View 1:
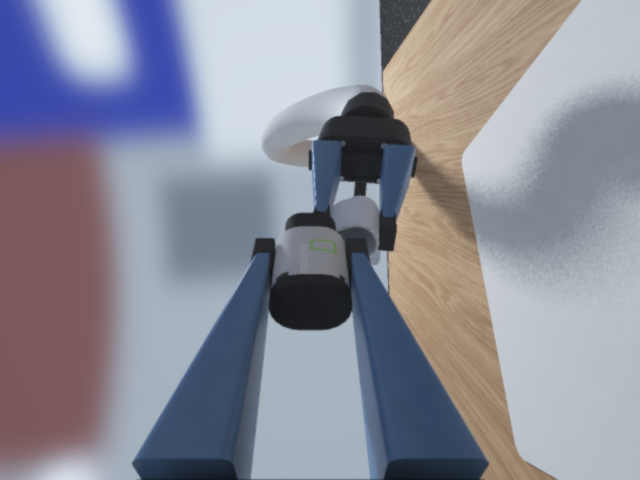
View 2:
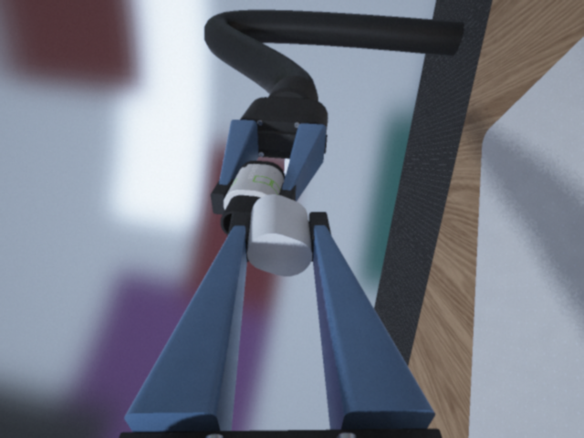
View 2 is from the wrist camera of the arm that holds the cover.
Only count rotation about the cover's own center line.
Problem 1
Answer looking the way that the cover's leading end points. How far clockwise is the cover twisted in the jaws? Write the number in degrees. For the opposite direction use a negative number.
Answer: 25
